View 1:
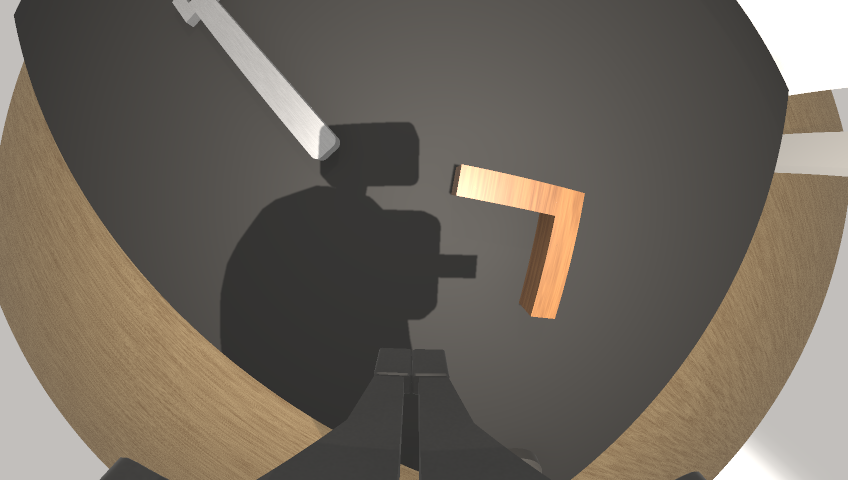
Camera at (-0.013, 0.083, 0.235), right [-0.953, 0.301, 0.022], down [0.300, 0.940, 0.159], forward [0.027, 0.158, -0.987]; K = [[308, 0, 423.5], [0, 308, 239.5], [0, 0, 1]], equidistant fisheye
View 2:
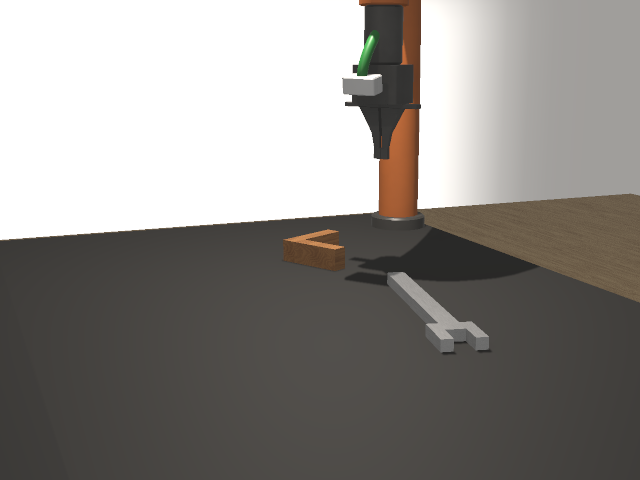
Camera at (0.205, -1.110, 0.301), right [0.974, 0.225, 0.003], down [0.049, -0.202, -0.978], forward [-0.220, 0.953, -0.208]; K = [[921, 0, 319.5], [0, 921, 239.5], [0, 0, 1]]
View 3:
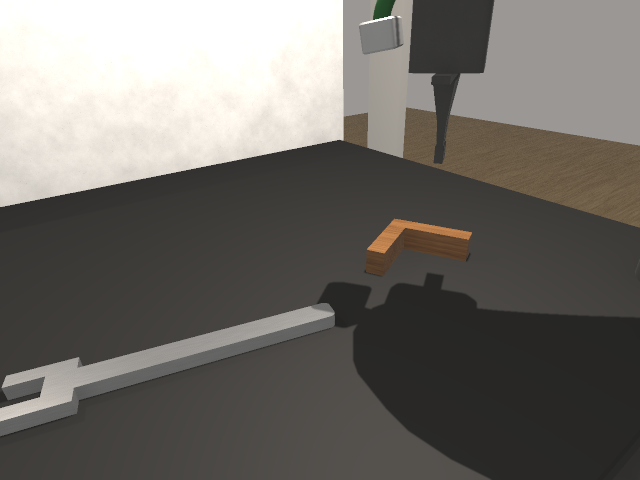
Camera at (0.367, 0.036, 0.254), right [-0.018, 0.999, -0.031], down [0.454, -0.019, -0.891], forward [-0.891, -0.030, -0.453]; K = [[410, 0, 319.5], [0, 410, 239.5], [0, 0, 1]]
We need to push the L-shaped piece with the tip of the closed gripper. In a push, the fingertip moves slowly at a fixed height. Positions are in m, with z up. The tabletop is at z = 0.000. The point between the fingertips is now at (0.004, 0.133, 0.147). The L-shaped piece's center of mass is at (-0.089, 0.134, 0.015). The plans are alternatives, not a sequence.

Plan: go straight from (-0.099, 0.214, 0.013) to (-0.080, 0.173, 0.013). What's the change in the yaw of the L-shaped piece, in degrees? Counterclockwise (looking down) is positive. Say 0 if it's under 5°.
-25

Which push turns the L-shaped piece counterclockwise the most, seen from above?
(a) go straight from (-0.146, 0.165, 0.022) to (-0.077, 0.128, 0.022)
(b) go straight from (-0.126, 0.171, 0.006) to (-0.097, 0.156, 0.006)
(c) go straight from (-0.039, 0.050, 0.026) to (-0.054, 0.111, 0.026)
(c)
